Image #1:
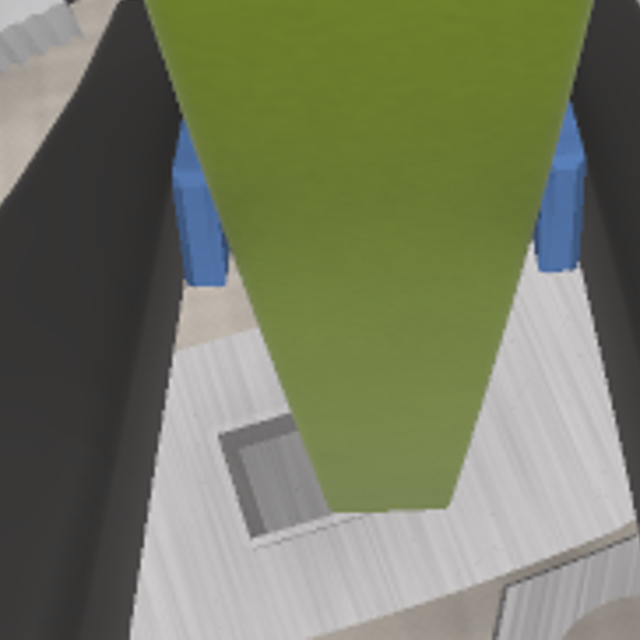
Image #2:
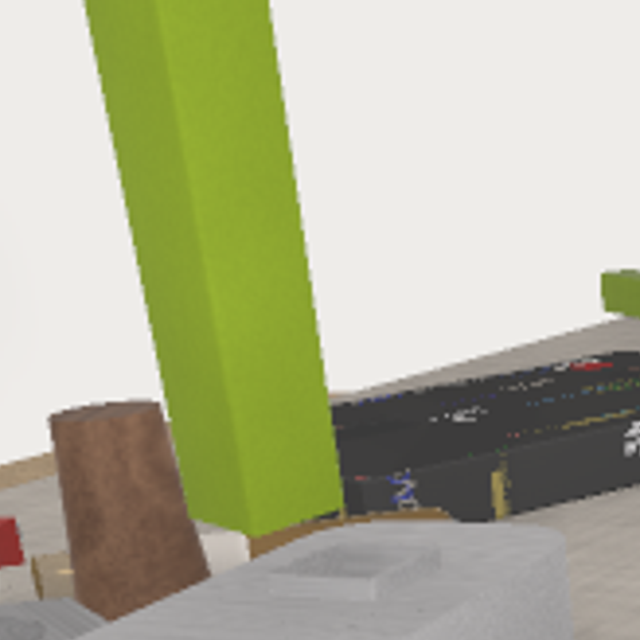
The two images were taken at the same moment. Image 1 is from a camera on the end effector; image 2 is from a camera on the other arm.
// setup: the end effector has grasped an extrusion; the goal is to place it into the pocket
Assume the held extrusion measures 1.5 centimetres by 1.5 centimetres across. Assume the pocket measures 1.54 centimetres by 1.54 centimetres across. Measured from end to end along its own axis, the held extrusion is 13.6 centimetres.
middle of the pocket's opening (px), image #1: (289, 470)
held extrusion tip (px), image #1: (388, 455)
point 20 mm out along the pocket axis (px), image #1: (270, 457)
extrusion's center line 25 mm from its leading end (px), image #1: (387, 419)
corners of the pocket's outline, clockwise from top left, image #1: (216, 434), (327, 400), (364, 504), (250, 539)
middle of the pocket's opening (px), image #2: (354, 559)
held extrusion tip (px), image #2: (266, 511)
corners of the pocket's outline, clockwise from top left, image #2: (276, 572), (339, 543), (430, 547), (370, 577)
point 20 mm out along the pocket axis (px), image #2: (330, 410)
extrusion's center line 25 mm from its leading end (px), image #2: (231, 309)
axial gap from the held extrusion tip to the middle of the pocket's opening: 9.8 mm
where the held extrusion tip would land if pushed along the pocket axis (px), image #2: (280, 584)
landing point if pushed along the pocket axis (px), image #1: (391, 461)
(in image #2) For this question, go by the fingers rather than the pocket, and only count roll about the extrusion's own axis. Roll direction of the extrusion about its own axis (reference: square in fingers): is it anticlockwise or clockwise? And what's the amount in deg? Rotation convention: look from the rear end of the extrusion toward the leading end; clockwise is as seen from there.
0°
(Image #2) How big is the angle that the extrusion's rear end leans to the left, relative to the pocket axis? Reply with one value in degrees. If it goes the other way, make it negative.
0
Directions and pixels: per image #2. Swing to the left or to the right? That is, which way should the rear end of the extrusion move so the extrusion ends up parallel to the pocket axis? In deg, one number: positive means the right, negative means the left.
0
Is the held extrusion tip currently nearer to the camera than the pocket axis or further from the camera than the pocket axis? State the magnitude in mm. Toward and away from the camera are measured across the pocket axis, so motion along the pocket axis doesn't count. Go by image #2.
nearer, 8.4 mm
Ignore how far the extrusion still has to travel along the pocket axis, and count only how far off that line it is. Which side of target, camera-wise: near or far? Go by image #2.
Near.
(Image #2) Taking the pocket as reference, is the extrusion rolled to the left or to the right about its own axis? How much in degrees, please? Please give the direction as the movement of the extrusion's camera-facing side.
left, 17°
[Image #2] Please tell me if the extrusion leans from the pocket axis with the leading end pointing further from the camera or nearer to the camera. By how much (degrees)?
further, 5°
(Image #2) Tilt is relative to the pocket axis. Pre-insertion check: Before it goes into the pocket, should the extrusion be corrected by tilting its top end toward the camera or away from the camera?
Its top end should be tilted 5° away from the camera.
